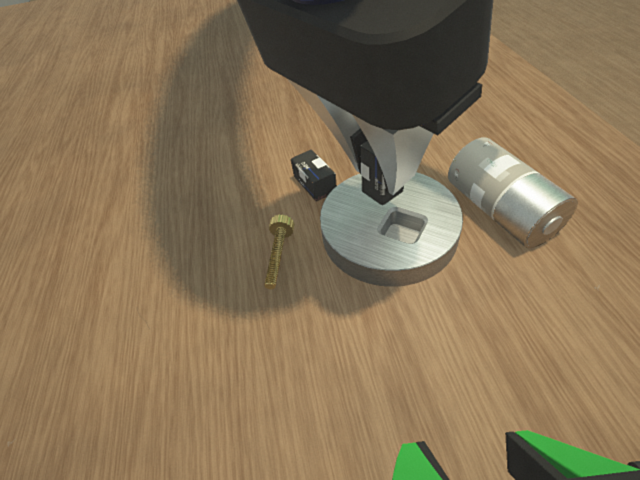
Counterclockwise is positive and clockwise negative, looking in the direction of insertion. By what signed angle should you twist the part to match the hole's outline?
+21°
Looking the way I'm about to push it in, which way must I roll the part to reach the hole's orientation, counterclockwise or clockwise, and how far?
Counterclockwise, 21°.
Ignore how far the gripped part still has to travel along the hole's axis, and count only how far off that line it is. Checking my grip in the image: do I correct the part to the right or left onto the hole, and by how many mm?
Right, 11.7 mm
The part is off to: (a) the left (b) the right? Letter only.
a
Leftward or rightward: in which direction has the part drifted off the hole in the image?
Leftward
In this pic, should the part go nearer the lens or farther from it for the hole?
Nearer
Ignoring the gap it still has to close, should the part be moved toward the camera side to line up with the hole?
Yes
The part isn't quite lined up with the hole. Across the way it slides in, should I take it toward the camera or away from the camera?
toward
